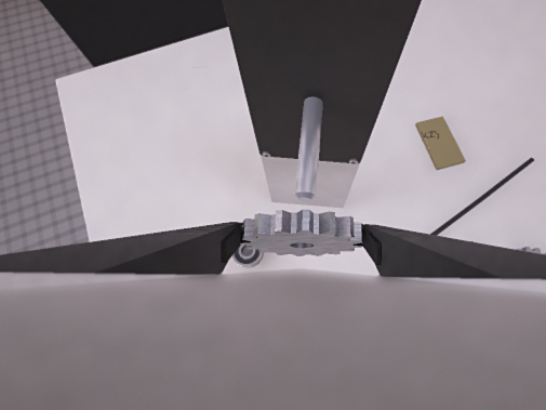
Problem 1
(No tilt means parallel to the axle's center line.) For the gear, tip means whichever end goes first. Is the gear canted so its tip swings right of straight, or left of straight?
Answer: Left
